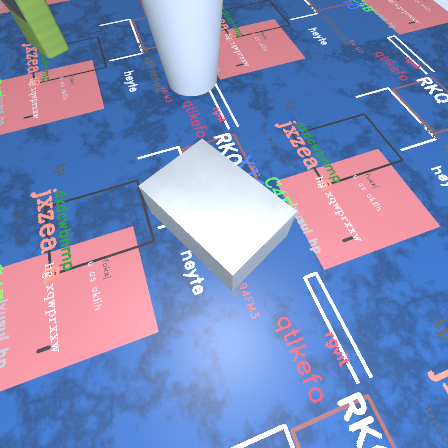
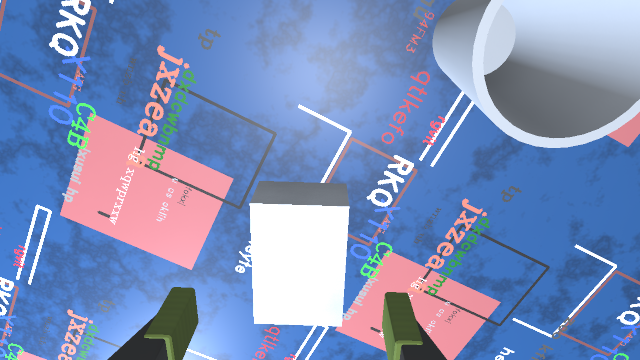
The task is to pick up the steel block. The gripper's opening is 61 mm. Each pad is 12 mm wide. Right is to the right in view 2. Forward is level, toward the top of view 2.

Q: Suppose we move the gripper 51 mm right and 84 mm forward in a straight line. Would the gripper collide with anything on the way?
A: No.
